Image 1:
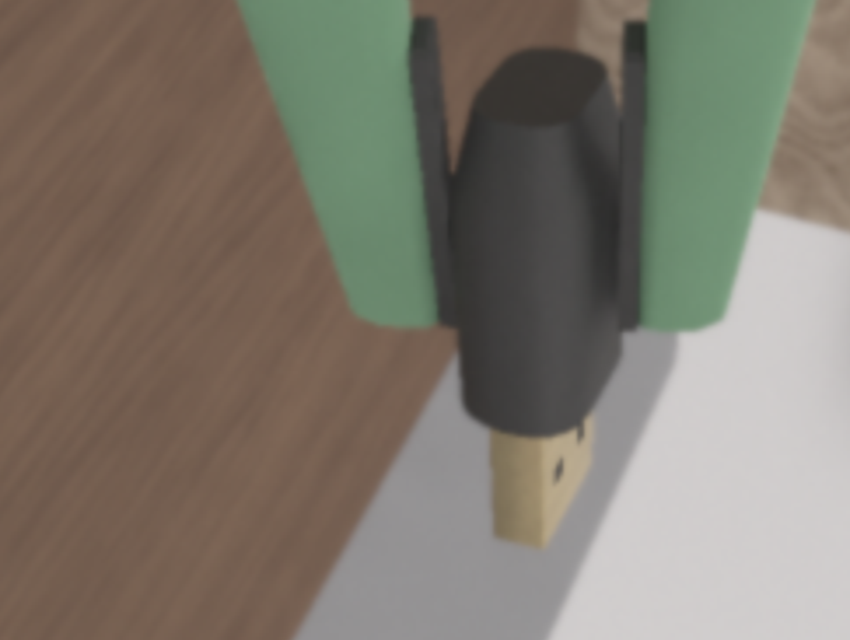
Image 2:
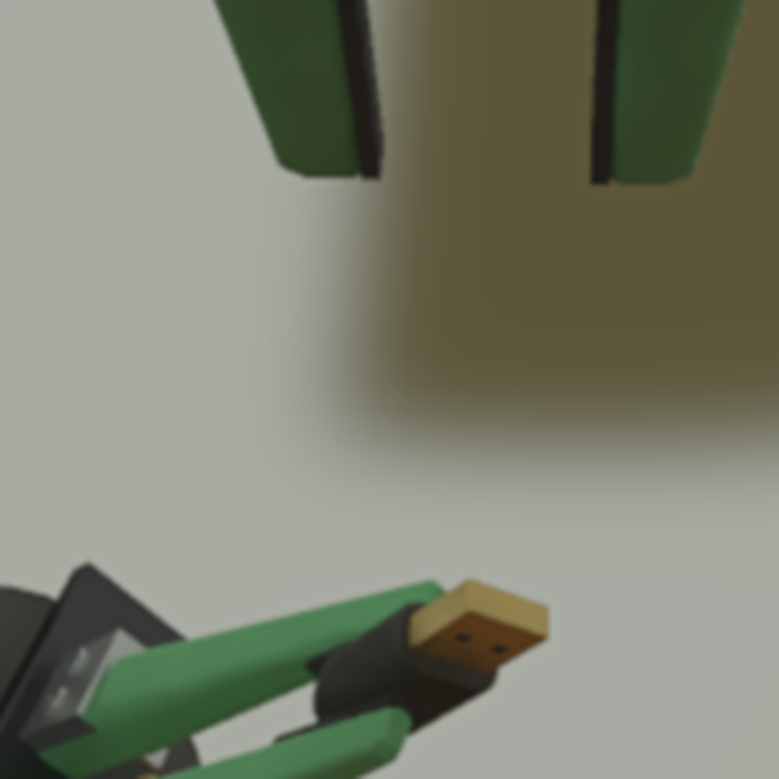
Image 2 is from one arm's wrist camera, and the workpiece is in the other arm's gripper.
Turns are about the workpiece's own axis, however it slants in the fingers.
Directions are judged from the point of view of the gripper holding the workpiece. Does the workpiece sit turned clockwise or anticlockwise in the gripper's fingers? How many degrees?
17.5° clockwise
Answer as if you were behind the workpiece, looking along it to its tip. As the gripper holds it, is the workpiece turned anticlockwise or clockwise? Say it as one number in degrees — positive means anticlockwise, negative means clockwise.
-17.5
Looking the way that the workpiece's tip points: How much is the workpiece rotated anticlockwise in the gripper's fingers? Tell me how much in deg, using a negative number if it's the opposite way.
-17.5
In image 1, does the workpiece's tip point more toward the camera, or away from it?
Away
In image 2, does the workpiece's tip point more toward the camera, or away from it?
Toward
